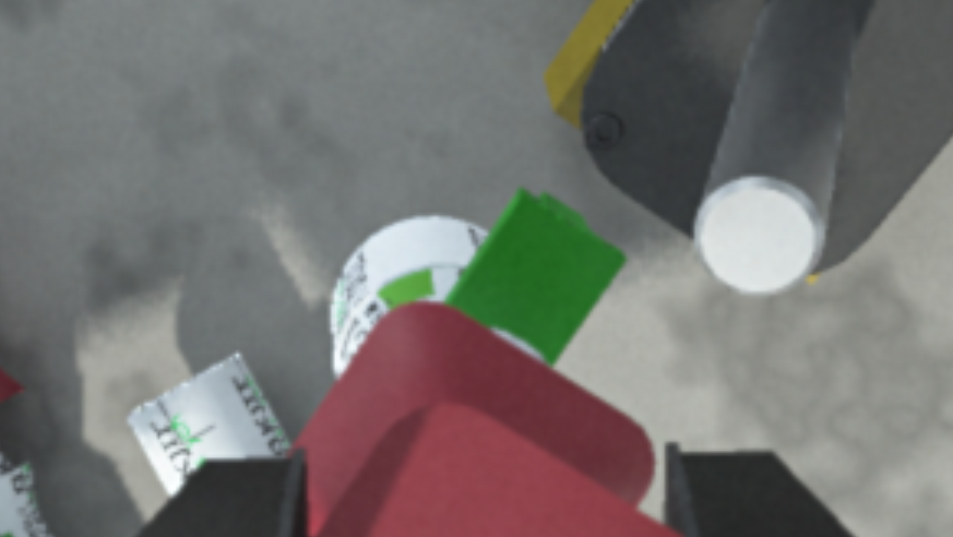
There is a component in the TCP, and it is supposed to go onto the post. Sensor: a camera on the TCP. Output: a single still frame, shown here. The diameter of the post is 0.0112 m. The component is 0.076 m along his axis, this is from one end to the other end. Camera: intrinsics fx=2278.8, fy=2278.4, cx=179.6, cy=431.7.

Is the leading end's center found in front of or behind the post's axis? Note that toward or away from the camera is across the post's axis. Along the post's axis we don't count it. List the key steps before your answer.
Leading end at [430, 313], post at [757, 240]
Gap along the axis ≈ 2.7 mm
Pushed straight on, it lands at [436, 302]
Its miss has a component of 171.6 px away from the viewer
Scale that way ≈ 10.33 px/mm
Offset = 171.6 / 10.33 = 16.6 mm
Final answer: behind

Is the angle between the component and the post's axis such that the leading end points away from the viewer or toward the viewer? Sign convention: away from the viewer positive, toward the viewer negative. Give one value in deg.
+13

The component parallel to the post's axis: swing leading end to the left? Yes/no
no

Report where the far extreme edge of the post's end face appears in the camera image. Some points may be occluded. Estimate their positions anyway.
[736, 287]

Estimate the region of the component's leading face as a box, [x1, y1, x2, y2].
[332, 216, 529, 407]

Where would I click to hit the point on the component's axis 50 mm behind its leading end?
[466, 478]

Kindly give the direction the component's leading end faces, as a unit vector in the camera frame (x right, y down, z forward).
[0.06, -0.28, 0.96]

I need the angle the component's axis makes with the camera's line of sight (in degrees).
14°
